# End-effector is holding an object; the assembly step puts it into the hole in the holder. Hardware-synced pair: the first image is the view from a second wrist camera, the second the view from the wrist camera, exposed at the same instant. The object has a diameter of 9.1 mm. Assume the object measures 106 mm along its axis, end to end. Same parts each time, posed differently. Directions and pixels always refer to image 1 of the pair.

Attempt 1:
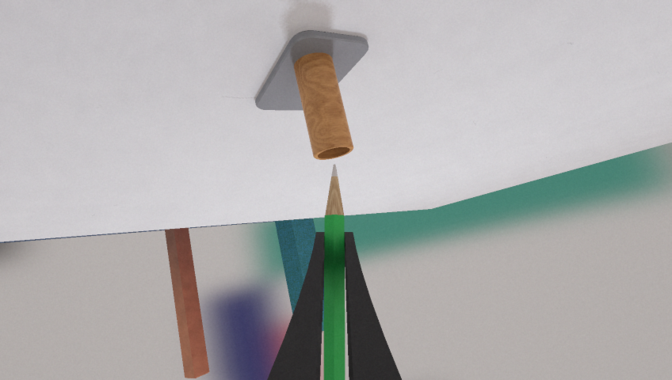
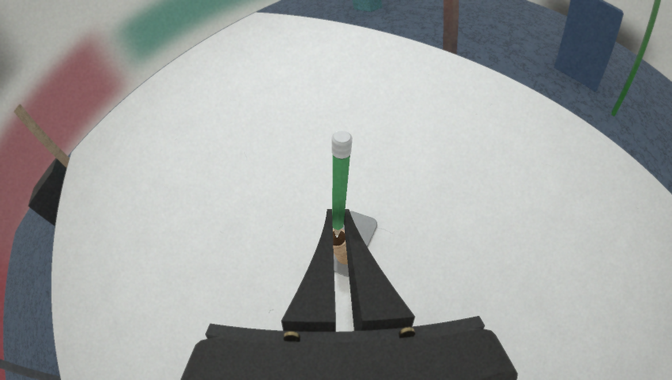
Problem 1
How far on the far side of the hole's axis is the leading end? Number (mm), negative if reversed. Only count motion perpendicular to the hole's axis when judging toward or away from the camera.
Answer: -1.6

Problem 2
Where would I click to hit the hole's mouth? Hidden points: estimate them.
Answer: x=333, y=153

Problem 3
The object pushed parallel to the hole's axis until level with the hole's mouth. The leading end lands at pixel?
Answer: x=331, y=152

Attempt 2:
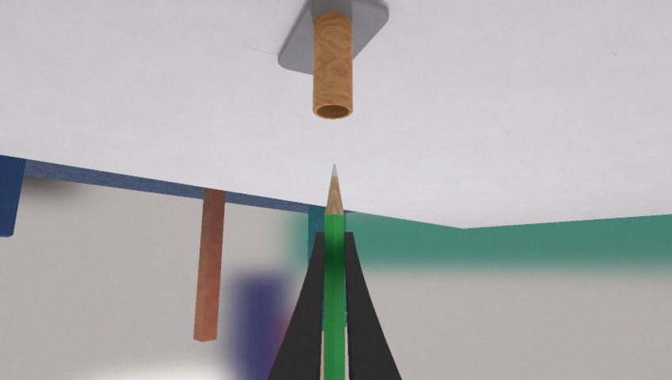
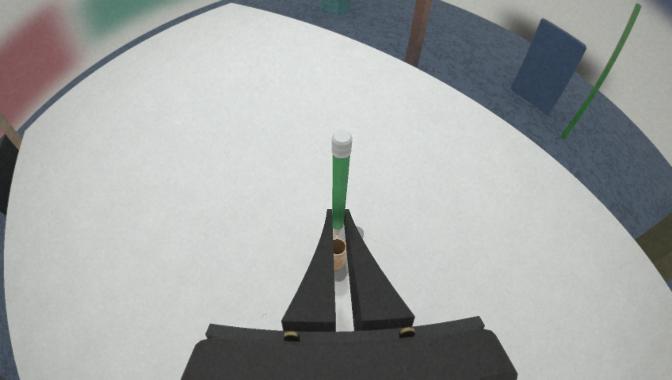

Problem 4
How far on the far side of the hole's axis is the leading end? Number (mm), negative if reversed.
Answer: -1.3

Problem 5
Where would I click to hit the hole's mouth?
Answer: x=332, y=111

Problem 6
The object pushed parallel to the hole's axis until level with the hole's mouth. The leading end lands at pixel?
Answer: x=334, y=110

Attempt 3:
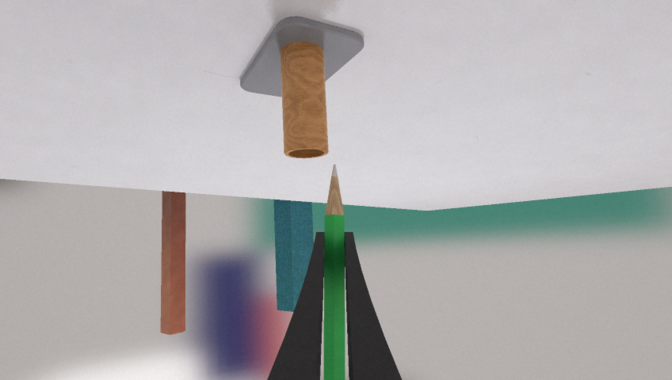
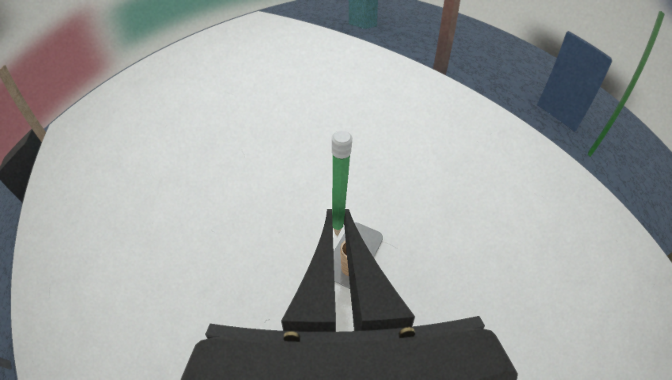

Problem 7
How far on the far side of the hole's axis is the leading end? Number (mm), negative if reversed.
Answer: 8.6

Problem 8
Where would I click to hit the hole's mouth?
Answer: x=306, y=153

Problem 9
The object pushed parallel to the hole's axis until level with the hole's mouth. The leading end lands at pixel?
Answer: x=334, y=157

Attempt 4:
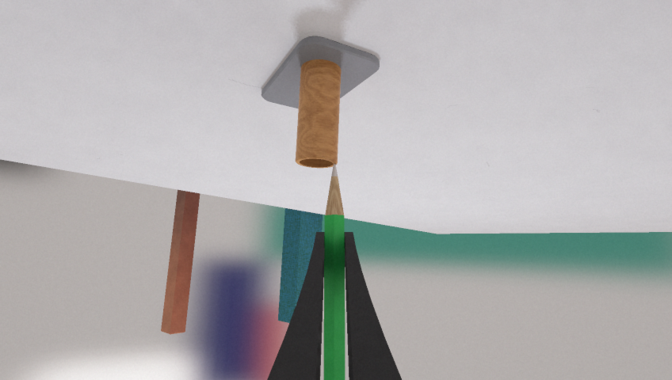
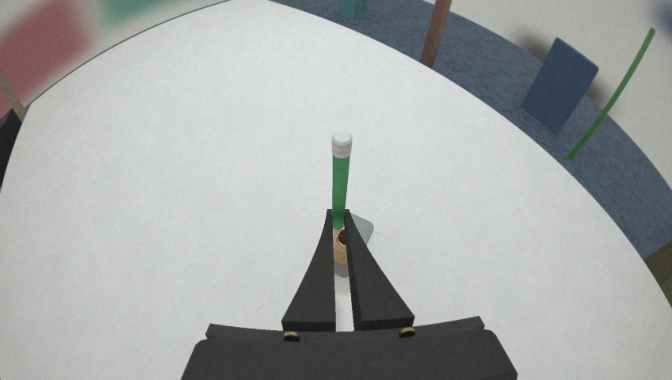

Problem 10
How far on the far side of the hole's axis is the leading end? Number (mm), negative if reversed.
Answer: -0.3

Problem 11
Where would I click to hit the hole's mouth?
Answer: x=316, y=163

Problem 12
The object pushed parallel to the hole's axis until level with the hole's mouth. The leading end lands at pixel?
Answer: x=334, y=163

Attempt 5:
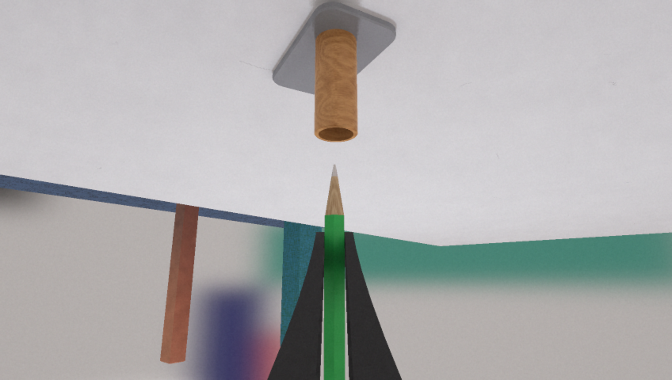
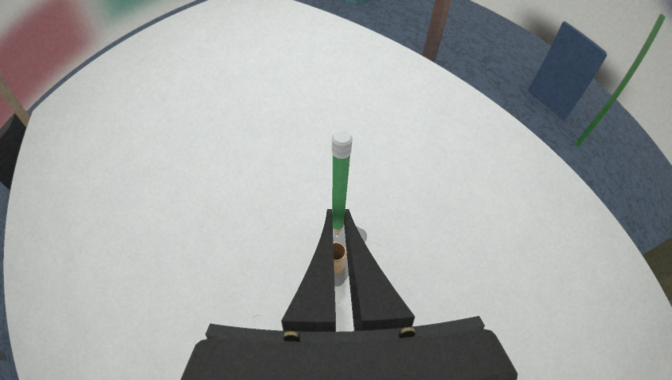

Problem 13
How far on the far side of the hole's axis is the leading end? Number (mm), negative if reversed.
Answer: 8.6

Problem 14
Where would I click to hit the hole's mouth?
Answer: x=336, y=134

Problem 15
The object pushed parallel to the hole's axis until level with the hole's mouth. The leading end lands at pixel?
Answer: x=334, y=142

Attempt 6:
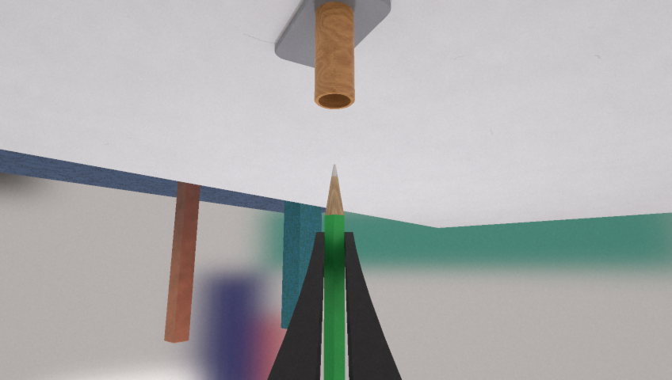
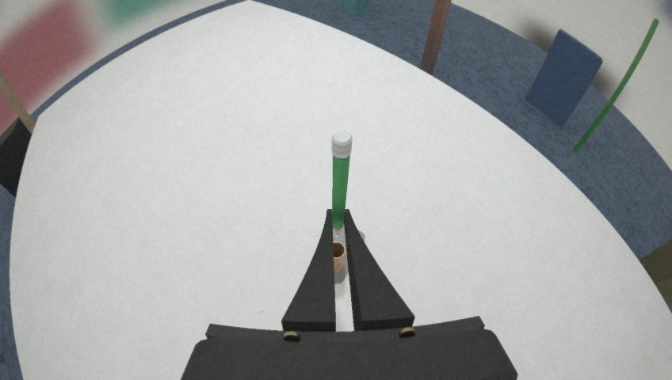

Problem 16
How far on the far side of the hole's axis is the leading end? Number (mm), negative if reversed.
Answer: 0.0

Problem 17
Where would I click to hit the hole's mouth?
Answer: x=334, y=101

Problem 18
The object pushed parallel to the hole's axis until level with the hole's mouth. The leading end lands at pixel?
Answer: x=334, y=101
